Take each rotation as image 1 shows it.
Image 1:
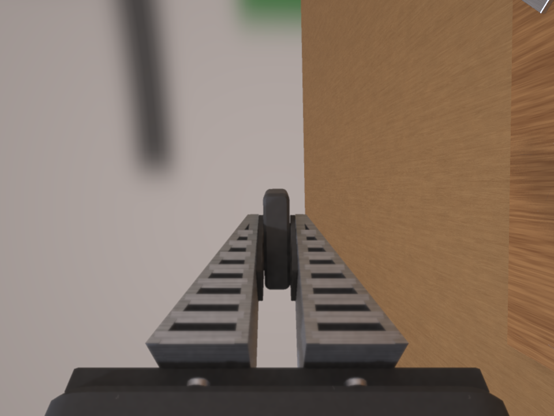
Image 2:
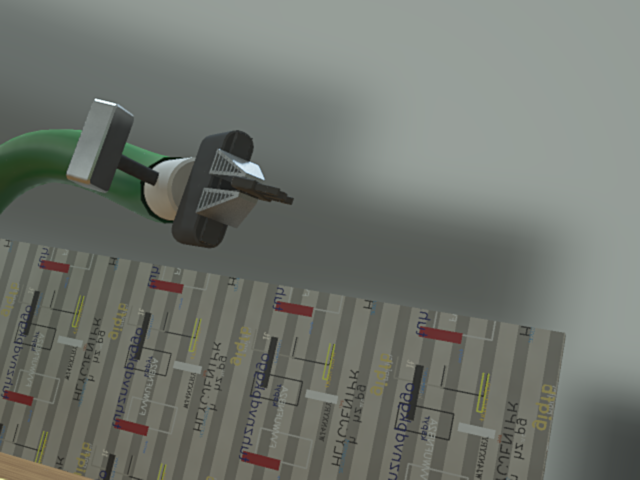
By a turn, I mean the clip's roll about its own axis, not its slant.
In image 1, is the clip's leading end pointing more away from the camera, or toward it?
Away
